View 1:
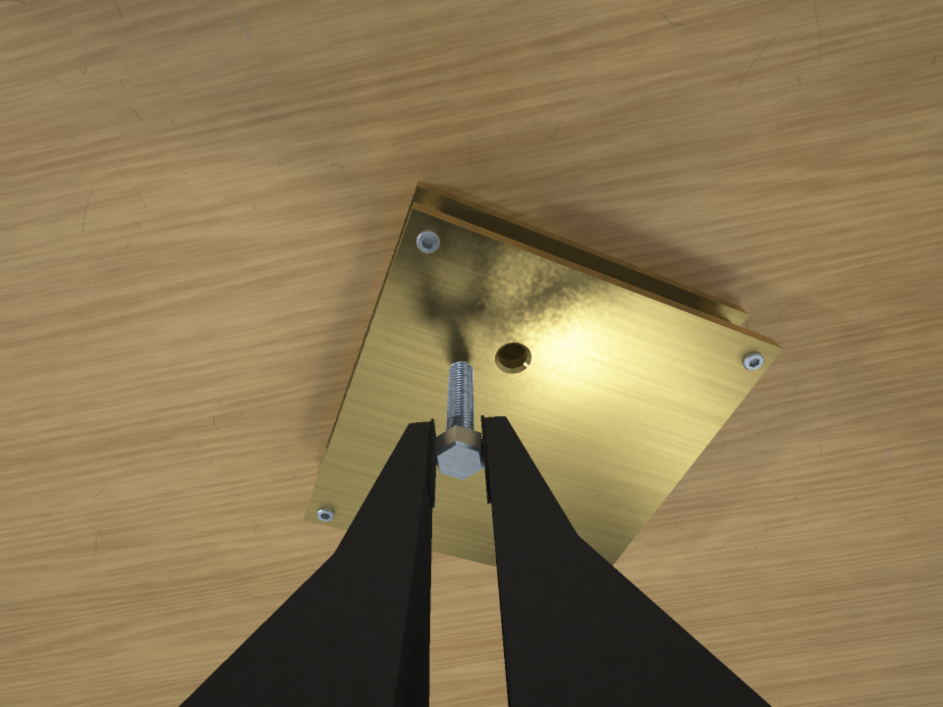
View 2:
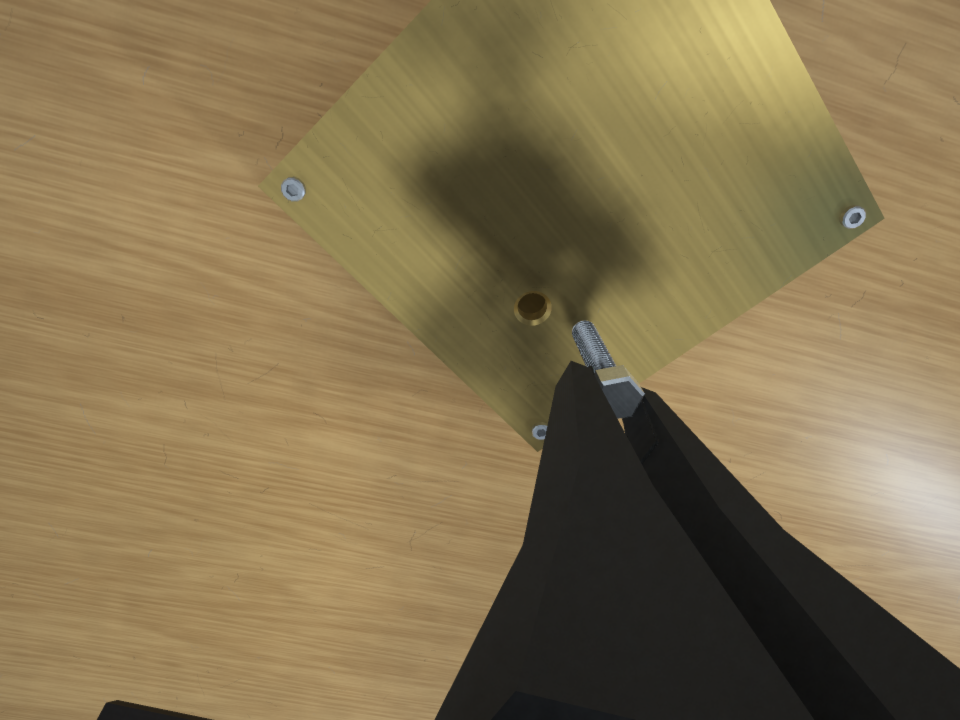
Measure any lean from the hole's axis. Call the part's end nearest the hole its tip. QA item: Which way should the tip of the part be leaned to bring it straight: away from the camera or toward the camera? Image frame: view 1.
The tip should be leaned 2.0° away from the camera.
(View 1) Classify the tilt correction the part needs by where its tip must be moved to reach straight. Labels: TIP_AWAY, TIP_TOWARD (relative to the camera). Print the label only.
TIP_AWAY
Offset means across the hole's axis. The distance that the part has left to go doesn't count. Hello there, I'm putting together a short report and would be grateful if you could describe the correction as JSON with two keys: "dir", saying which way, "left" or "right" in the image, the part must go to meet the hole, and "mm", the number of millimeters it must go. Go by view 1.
{"dir": "right", "mm": 13.1}
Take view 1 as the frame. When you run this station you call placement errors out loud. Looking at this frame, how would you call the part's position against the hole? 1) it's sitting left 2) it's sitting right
1
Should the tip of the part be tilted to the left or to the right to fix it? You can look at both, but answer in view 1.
The tip should be tilted to the left.
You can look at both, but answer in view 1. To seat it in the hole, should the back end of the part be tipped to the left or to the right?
right
